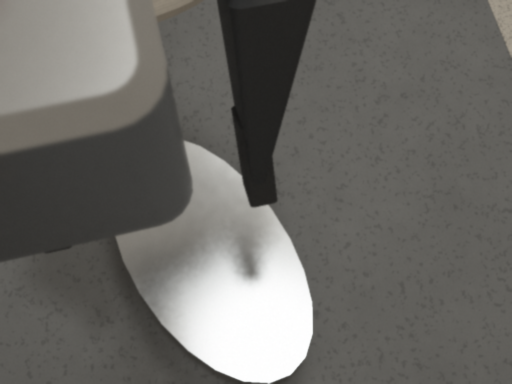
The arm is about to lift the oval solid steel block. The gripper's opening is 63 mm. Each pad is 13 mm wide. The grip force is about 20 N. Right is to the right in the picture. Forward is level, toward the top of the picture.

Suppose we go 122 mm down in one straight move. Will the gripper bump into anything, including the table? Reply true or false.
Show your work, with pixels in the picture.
Path of the gripper's tip: (161, 213) to (193, 285)
Height above the table: 107 mm to -15 mm
After 86 mm, a finger hits the oval solid steel block at (248, 245).
Answer: true
